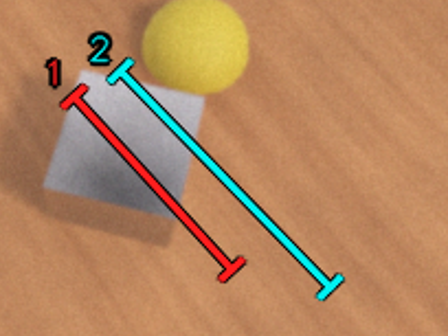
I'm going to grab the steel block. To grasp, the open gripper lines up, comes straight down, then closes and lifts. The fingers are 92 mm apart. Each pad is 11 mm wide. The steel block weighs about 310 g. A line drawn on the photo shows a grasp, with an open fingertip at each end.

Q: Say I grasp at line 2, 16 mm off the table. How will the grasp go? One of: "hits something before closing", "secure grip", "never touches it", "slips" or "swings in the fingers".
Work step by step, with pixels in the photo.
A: Open fingertips: (120, 71) and (330, 287)
Way in: clear.
The fingers overlap it by 9 mm from their tips.
They meet a corner or a slope.
That's too steep for friction to hold.
Answer: slips
